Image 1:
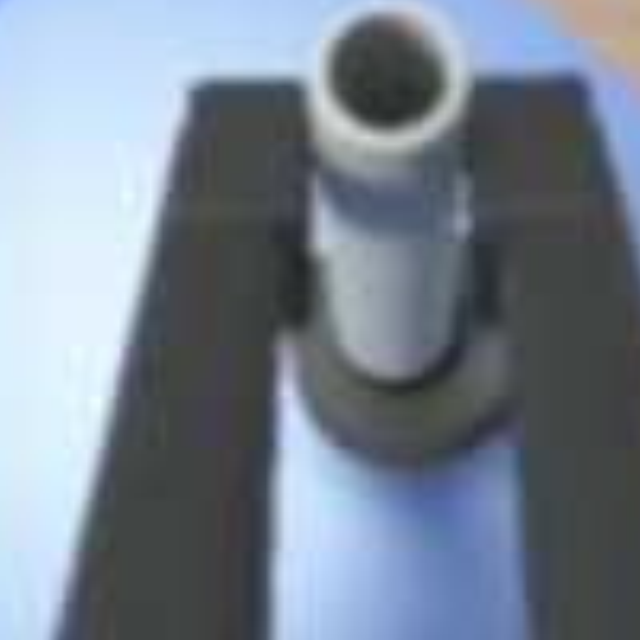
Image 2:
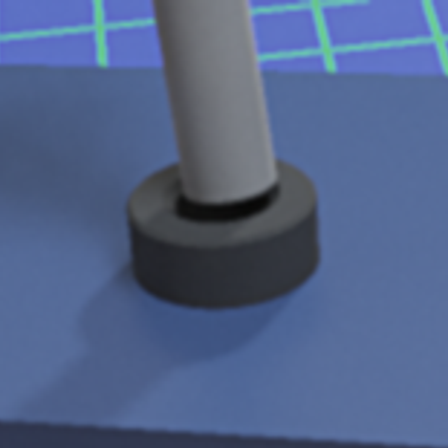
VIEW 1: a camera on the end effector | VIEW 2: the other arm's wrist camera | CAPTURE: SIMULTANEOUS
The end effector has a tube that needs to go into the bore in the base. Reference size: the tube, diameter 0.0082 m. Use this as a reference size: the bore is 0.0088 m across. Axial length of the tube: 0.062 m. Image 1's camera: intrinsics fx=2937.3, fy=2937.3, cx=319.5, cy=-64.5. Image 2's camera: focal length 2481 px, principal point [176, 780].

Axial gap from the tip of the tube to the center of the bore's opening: 1 mm
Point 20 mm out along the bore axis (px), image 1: [403, 216]
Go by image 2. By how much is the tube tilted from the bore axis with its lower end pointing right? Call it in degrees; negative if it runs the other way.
5
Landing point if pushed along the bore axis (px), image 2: [230, 192]
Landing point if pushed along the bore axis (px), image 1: [393, 324]
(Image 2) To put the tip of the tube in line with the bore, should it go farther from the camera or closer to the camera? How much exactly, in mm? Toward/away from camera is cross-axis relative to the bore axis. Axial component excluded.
0 mm
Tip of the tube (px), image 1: [393, 320]
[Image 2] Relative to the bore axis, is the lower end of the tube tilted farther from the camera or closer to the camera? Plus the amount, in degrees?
Closer, 8°
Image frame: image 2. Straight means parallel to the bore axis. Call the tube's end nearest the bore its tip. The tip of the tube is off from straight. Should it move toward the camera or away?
away
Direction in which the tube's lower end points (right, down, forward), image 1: [0.03, 0.33, 0.94]
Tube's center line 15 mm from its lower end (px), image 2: [202, 15]
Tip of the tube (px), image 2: [230, 184]
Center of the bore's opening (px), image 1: [406, 326]
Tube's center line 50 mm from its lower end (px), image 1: [389, 133]
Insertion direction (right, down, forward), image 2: [0.08, 0.76, 0.65]
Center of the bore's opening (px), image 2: [221, 195]
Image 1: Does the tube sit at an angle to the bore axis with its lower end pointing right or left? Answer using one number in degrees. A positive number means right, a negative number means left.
0
